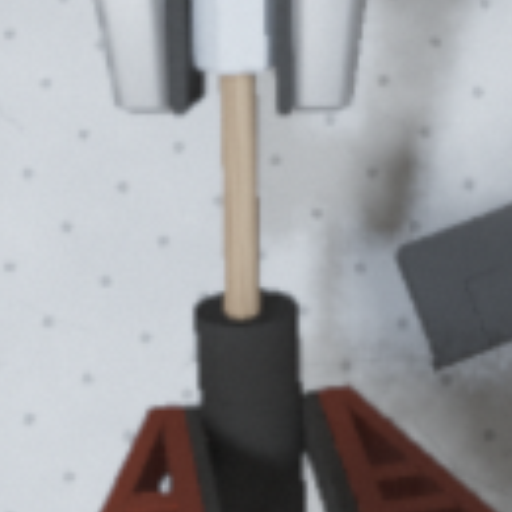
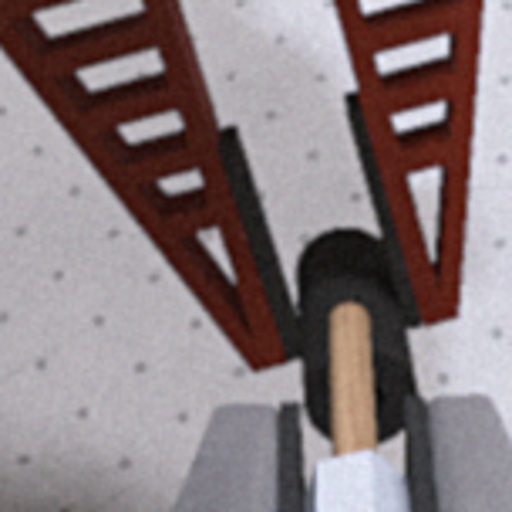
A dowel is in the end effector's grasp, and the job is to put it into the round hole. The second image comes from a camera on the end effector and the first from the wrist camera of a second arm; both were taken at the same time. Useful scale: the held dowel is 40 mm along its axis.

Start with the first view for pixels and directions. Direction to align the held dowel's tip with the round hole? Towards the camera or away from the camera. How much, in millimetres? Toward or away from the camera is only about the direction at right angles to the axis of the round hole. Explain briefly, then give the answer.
The first view: tip at (242, 313), round hole at (245, 306)
The second view: tip at (348, 317), round hole at (361, 400)
Let g be the gap along the axis, d the offset away from the first view's camera, and s the offset to the right in the first view
s ≈ -0.4 mm
In the first view it looks -0.8 mm out along the axis: 0.93 g + 0.36 d = -0.8
In the second view it looks -8.8 mm out along the axis: 0.57 g + 0.82 d + 0.04 s = -8.8
Solving: g = 4.5 mm, d = -13.8 mm
Answer: 13.8 mm away

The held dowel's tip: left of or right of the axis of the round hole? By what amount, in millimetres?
0.4 mm left

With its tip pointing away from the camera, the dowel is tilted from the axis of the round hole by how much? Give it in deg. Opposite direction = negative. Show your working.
If it were straight, the dowel would be seen about 69° from end-on
It's seen about 69° from end-on
Its rear end leans 69 - 69 = 0°
Answer: 0
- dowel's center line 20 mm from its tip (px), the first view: (239, 142)
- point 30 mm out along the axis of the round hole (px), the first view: (229, 67)
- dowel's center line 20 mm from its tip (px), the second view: (353, 432)
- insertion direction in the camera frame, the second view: [-0.07, -0.49, 0.87]
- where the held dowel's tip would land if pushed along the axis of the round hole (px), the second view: (346, 296)
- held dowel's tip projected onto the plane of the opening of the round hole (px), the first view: (244, 349)

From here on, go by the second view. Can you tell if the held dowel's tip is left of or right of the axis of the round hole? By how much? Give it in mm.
0.3 mm left
